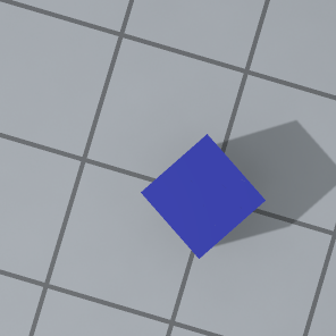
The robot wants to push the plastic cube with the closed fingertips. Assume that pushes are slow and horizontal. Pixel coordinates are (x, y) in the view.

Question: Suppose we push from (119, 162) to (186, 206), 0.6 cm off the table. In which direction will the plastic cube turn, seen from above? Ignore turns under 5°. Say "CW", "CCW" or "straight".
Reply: CCW
